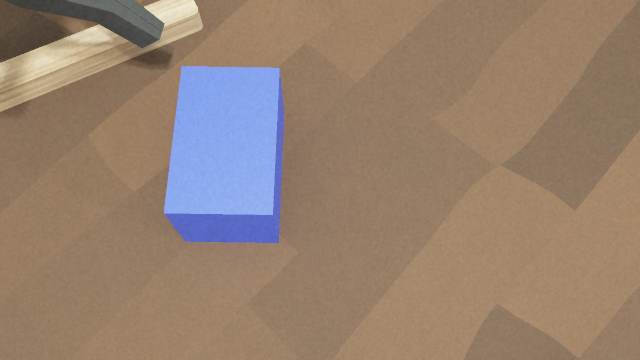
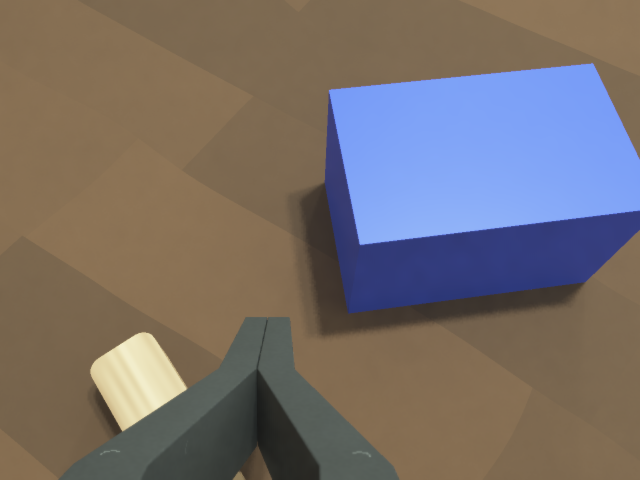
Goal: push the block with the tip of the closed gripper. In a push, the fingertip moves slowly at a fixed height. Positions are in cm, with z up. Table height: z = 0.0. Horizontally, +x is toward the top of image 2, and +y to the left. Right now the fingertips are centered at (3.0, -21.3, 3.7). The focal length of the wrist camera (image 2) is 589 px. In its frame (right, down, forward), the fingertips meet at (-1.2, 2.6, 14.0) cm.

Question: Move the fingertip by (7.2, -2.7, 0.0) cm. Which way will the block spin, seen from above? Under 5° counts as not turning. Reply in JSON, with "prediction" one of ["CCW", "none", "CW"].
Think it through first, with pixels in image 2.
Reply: The push goes from (267, 350) to (370, 112).
In image 2, it goes mostly up.
The center of mass is at (466, 192). Projected to the push's height, it's at (477, 166).
The push's line passes left of the center of mass.
Pushing up, left of the center of mass, turns it clockwise.
Answer: {"prediction": "CW"}
